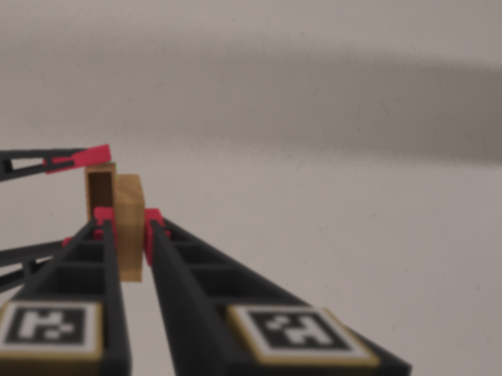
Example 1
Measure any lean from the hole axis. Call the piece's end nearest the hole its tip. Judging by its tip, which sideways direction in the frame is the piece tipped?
Left
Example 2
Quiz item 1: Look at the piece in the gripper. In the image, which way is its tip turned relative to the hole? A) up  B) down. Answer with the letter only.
A
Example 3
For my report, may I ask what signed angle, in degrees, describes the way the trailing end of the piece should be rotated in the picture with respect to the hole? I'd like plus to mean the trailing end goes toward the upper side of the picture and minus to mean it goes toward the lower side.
+3°
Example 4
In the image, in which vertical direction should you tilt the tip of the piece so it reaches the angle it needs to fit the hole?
Down
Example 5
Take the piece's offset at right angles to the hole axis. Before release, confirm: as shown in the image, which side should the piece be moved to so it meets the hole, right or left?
Left
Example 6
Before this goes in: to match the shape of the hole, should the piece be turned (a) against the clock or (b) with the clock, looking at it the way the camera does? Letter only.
a
